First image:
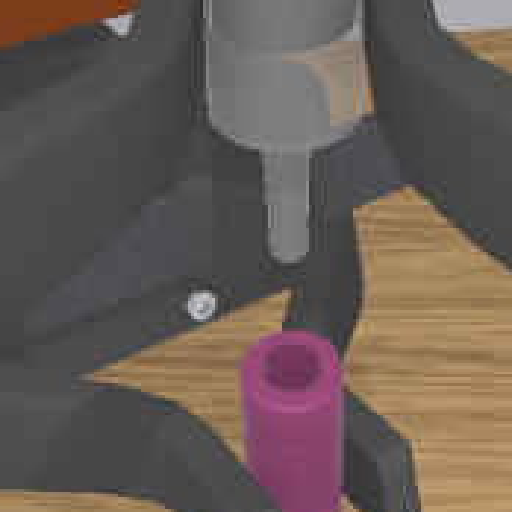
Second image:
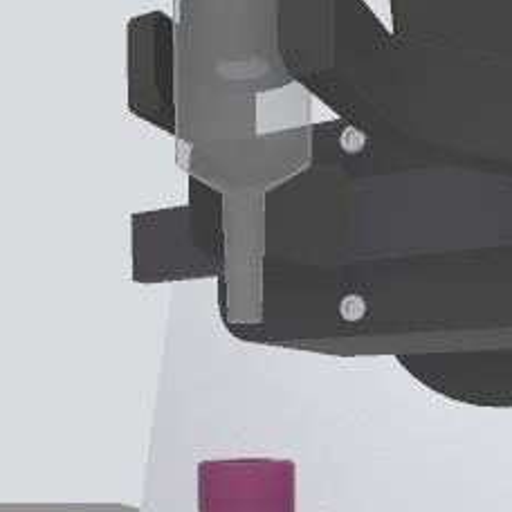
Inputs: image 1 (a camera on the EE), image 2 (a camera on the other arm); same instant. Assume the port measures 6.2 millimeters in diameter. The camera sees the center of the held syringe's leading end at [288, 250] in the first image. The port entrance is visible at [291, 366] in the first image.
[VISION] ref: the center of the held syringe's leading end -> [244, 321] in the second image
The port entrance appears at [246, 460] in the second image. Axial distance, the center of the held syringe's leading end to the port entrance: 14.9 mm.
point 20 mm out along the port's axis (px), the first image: [287, 207]
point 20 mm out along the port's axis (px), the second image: [244, 272]
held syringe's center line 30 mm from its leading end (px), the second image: [241, 26]
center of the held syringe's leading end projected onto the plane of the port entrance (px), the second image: [246, 460]
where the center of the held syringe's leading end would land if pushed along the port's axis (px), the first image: [291, 366]

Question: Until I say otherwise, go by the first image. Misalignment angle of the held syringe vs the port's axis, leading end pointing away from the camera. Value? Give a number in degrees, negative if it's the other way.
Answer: 0
